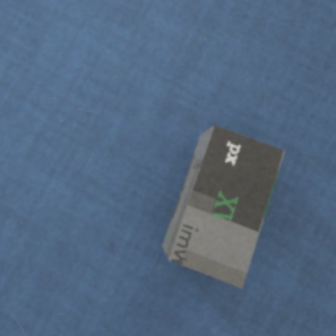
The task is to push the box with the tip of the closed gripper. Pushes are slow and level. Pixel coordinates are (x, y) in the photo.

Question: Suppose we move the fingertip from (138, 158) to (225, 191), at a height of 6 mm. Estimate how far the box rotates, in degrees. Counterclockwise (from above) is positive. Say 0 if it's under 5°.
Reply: -23
